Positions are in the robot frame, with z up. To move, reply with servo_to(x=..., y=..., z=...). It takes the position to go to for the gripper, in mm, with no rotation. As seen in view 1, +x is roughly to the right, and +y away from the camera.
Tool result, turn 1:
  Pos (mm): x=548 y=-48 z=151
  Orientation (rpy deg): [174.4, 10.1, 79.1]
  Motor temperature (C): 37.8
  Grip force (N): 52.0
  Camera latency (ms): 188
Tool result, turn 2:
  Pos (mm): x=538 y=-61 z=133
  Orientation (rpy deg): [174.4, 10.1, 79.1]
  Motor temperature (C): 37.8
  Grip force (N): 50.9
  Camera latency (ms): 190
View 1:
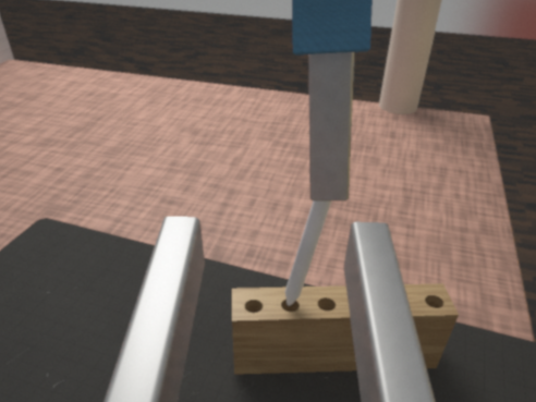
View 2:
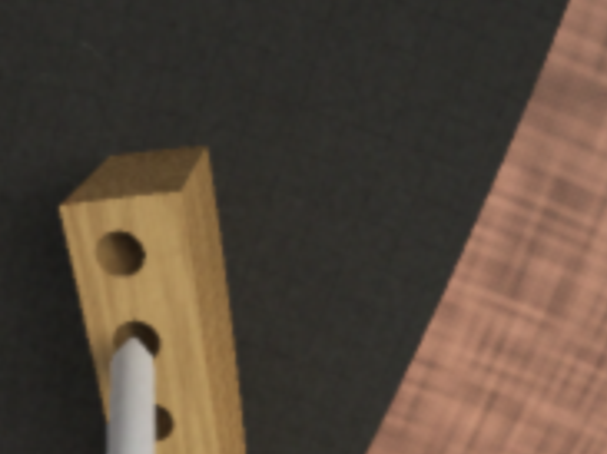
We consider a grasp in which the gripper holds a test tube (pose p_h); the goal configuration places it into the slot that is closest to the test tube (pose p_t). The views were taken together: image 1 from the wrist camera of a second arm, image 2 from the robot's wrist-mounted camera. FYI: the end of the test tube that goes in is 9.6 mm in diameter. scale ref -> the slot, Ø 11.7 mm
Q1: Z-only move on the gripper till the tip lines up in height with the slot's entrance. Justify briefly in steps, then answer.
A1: Now at x=538 y=-61 z=133
Move by x=0 y=0 z=-1
x: 538 + 0 = 538
y: -61 + 0 = -61
z: 133 - 1 = 132
Answer: servo_to(x=538, y=-61, z=132)
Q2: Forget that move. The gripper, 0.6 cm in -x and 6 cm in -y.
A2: servo_to(x=532, y=-121, z=133)
